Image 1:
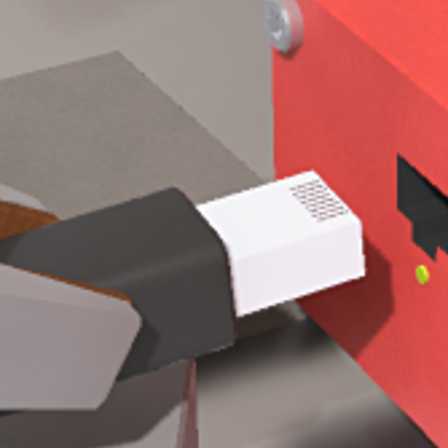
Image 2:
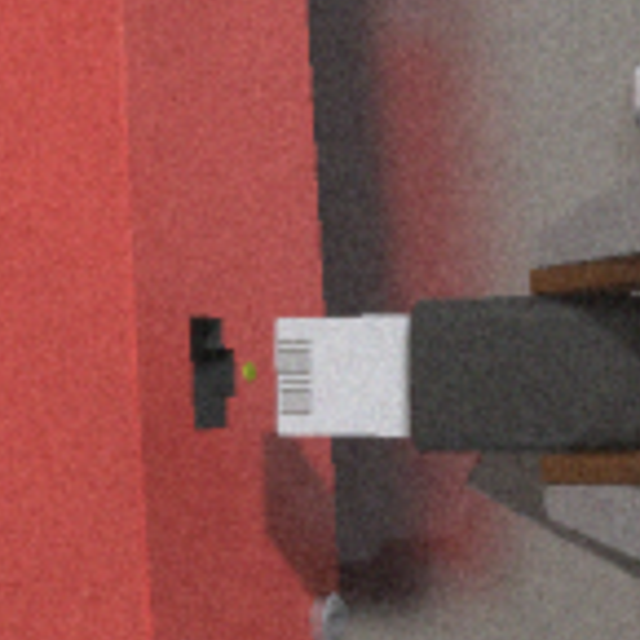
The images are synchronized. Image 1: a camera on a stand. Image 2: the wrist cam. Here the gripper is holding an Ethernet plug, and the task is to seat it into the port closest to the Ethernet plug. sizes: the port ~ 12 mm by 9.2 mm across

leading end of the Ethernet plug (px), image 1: (340, 221)
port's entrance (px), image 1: (424, 205)
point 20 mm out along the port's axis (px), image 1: (253, 251)
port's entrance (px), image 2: (208, 372)
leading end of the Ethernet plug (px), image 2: (287, 376)
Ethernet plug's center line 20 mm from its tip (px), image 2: (477, 374)
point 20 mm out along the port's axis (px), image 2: (381, 361)
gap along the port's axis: 9.5 mm
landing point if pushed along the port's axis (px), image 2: (208, 381)
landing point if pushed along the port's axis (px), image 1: (420, 200)
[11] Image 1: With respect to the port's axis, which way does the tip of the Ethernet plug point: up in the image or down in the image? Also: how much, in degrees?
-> up, 2.3 deg
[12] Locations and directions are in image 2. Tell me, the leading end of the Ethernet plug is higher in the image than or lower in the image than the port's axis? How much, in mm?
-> lower, 0.9 mm
